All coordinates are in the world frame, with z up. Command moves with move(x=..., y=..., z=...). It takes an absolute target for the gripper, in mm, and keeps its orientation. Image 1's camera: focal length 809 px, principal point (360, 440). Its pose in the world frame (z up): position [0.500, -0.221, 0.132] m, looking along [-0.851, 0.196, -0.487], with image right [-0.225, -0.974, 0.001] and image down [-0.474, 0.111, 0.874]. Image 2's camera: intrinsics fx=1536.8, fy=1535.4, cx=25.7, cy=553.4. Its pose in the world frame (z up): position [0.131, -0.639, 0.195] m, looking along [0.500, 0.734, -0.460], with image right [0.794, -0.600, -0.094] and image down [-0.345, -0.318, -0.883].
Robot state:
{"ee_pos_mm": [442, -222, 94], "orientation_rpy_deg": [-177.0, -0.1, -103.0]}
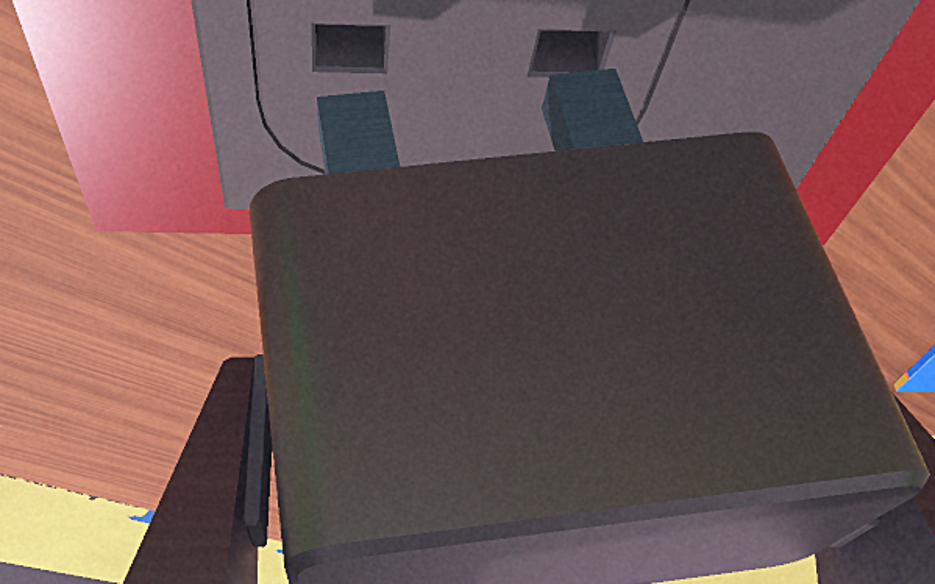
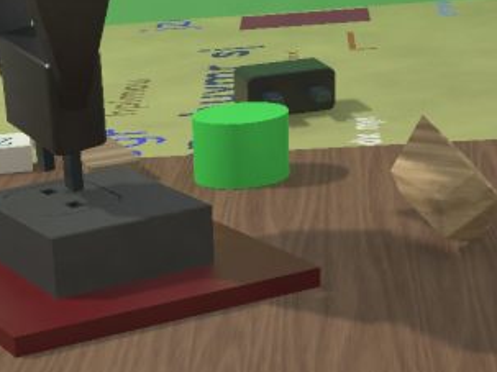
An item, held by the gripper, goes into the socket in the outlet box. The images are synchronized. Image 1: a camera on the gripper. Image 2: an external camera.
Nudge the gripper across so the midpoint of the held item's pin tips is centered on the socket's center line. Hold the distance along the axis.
move(x=442, y=-222, z=94)
